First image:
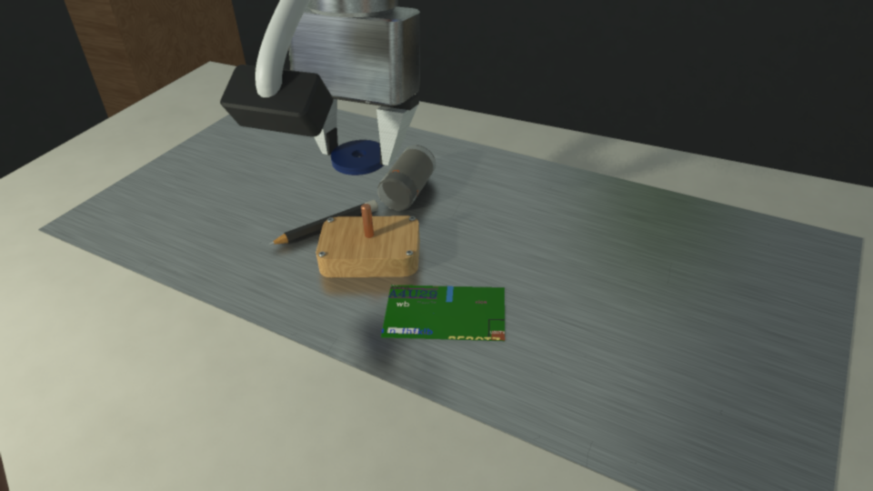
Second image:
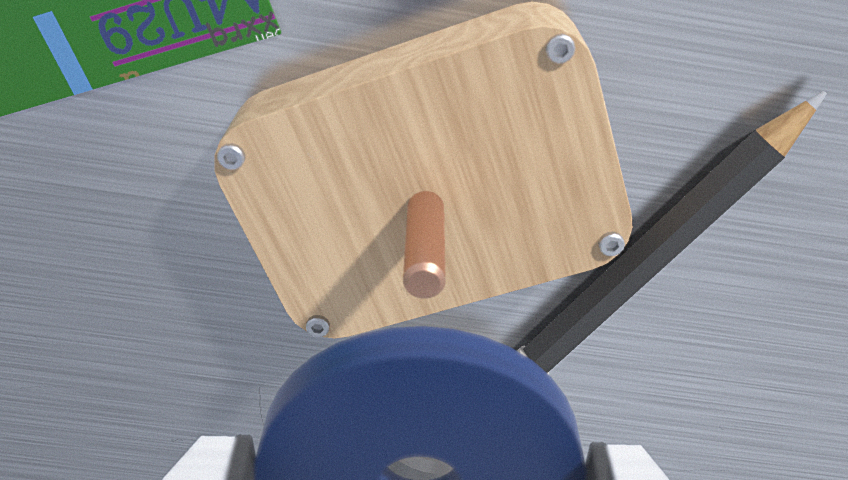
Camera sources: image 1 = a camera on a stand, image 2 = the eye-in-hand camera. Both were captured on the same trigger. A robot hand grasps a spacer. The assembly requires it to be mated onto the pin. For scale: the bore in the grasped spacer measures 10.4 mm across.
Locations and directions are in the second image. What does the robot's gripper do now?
It's lined up and straight, so push it straight on.
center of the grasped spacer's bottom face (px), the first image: (359, 160)
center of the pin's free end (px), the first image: (365, 205)
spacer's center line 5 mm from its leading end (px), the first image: (358, 154)
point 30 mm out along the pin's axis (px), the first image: (361, 171)
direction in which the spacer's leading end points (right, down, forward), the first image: [0.04, 0.78, 0.62]
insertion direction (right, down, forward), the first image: [0.04, 0.78, 0.62]
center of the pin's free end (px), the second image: (424, 283)
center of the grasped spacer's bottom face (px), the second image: (420, 451)
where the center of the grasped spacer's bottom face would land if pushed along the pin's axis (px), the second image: (424, 280)
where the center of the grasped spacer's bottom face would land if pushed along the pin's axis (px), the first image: (365, 206)
